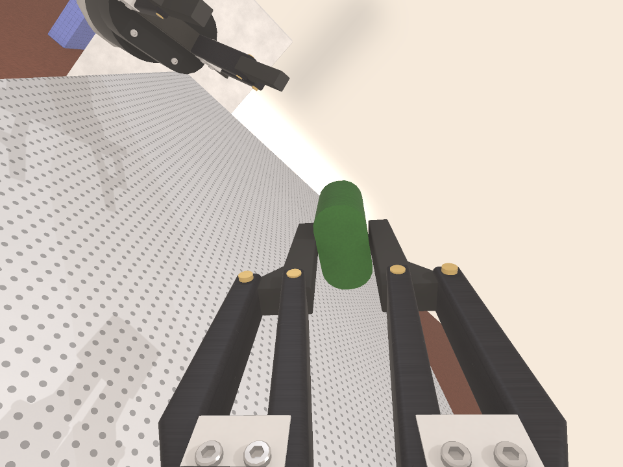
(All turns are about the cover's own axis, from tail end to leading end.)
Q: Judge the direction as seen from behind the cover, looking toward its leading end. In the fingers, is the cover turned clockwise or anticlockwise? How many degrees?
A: 7 degrees anticlockwise
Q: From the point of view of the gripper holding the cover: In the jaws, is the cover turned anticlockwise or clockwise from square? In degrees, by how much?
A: 7 degrees anticlockwise
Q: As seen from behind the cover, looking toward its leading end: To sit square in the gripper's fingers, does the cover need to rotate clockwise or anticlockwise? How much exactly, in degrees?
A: 7 degrees clockwise
